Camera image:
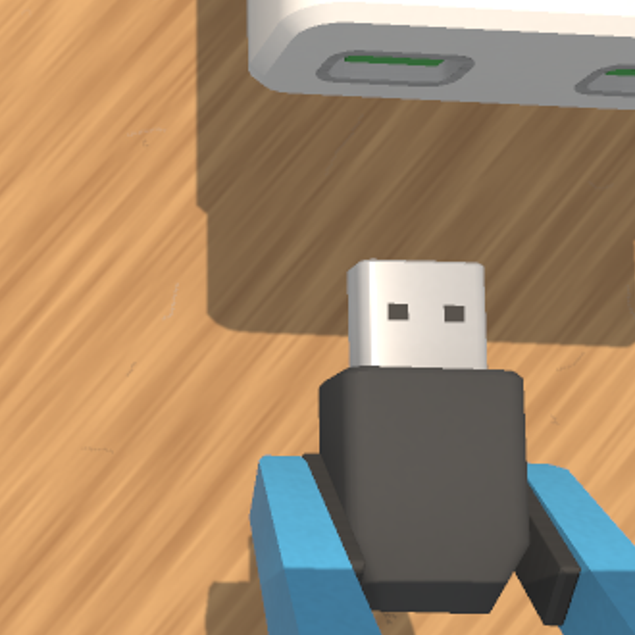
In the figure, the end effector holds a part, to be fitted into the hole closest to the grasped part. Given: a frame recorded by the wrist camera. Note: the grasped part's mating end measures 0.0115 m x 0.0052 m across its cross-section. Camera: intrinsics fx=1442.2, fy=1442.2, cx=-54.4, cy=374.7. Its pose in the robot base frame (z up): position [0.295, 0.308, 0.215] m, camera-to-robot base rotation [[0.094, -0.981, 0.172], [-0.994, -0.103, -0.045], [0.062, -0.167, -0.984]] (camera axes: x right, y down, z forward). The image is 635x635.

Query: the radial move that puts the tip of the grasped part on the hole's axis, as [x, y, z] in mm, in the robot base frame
[0.0, 0.2, -3.1]
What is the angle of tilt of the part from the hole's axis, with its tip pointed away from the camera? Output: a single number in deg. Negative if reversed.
0
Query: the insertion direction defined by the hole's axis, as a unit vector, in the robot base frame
[1.00, 0.07, 0.00]
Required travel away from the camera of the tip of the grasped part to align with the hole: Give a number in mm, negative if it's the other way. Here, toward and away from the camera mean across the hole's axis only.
2.9
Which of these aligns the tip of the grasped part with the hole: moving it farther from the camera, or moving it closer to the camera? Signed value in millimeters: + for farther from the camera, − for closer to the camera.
2.9
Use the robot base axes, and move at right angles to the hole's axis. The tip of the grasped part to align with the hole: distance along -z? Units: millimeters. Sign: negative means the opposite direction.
3.1
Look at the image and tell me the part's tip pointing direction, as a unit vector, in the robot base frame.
[1.00, 0.07, 0.00]
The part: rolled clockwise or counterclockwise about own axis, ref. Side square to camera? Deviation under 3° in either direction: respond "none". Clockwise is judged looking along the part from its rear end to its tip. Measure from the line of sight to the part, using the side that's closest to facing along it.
Clockwise
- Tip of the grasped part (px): (414, 267)
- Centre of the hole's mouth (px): (394, 68)
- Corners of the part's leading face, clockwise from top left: (343, 272), (361, 258), (488, 262), (466, 275)
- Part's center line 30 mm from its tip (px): (424, 599)
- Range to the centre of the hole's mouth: 14.8 cm
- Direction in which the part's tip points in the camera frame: [0.03, -0.99, 0.17]
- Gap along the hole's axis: 20.3 mm
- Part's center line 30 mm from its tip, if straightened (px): (424, 599)
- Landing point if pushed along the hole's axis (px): (408, 56)
